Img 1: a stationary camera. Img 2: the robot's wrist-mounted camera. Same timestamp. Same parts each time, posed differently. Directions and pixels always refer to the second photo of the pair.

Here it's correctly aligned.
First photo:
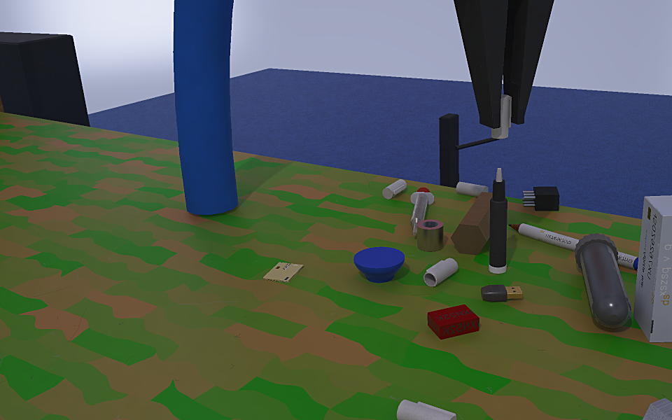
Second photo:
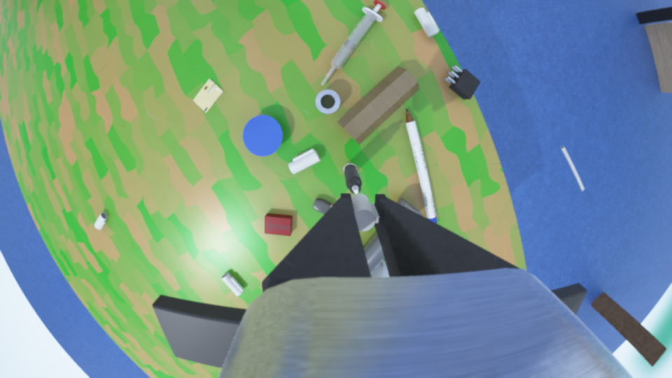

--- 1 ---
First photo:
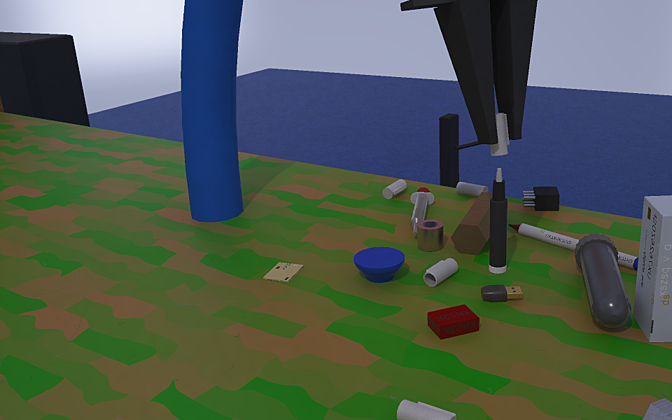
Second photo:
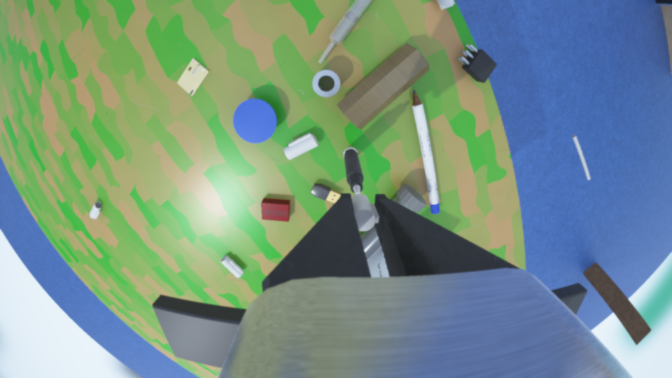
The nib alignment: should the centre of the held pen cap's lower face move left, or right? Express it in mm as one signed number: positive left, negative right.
-0.1
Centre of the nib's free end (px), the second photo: (357, 194)
